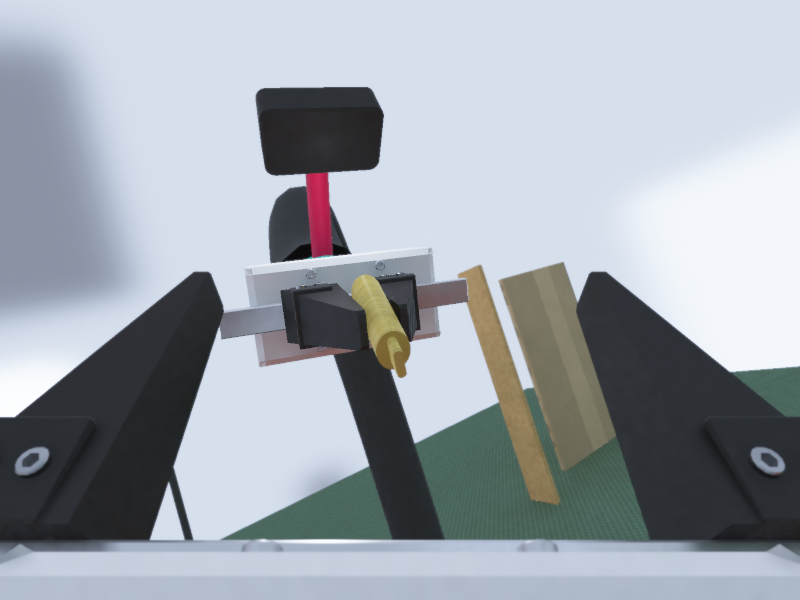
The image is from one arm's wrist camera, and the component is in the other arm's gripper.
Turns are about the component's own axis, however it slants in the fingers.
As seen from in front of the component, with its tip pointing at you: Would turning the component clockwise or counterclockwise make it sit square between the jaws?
Clockwise
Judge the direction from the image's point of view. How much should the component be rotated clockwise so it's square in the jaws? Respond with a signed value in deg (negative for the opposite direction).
11
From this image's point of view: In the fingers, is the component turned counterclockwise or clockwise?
Counterclockwise
